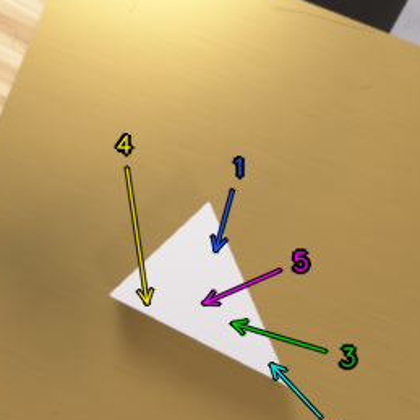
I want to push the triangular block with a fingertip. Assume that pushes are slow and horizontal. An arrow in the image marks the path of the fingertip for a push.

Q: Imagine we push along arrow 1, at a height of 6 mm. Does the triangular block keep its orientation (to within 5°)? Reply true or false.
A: false
